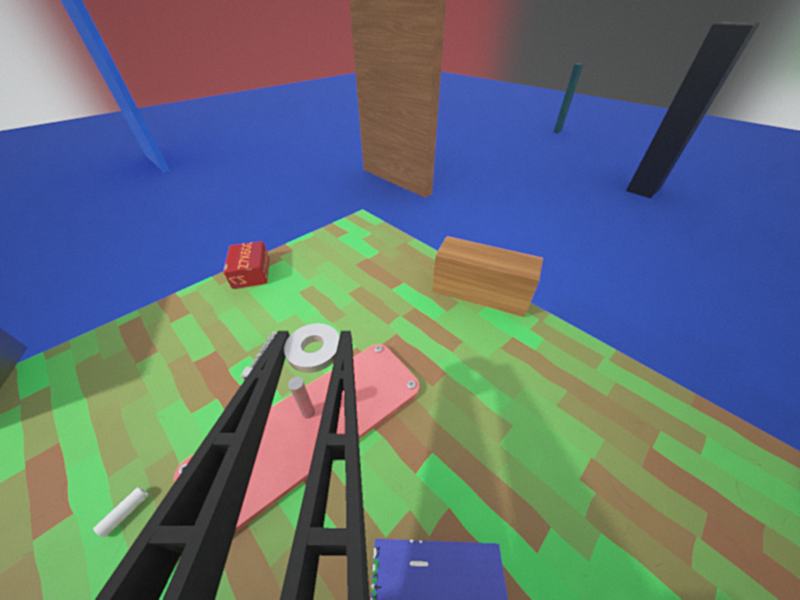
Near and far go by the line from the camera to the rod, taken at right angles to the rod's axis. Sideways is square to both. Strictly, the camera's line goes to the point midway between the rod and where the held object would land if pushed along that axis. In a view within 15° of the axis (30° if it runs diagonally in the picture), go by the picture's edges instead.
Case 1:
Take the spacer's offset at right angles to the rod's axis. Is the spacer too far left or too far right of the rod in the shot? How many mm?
Right, 12.4 mm
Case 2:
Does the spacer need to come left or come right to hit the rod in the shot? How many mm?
Left, 12.4 mm
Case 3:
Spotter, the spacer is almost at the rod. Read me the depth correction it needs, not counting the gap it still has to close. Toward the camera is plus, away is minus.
-10.1 mm
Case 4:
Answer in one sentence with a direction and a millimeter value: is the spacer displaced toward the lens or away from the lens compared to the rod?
It is displaced 10.1 mm toward the lens.
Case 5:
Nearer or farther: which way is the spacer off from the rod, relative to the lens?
Nearer
